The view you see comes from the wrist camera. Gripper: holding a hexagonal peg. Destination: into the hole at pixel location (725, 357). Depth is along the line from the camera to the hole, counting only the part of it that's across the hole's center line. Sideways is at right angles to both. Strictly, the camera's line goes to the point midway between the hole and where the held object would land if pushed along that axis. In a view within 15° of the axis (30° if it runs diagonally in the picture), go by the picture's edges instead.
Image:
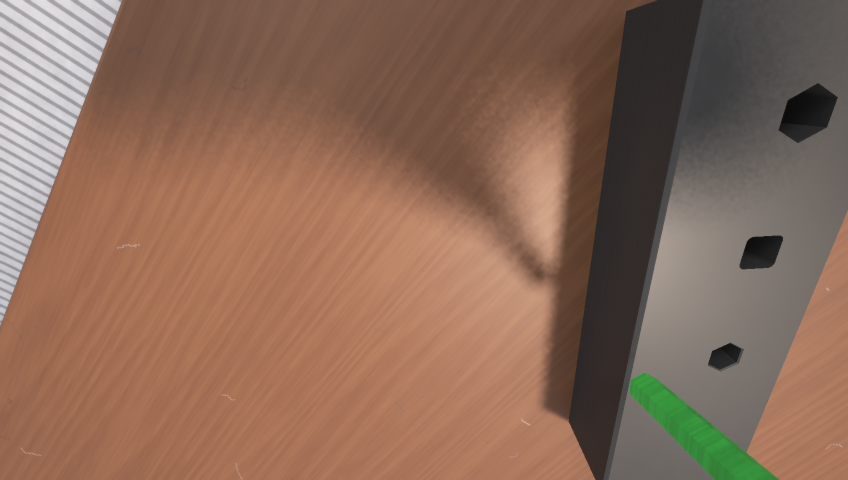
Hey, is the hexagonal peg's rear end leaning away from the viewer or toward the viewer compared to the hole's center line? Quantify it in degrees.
11 degrees toward
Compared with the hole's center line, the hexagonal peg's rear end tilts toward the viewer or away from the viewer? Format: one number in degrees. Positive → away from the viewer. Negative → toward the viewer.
-11
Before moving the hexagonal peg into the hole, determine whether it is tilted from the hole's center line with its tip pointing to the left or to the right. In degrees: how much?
10 degrees left
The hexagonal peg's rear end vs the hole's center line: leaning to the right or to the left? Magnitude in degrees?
10 degrees right
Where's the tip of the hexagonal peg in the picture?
x=643, y=386
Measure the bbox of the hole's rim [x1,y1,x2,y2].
[709, 344, 741, 369]
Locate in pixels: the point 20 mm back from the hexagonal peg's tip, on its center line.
x=700, y=438
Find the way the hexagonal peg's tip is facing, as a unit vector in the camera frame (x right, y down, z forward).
[-0.01, -0.15, 0.99]
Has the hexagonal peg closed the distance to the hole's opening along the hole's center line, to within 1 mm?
No
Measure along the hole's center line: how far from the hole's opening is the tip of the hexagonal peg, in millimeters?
7.2 mm
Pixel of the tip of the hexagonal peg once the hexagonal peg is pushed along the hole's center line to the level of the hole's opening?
x=628, y=367
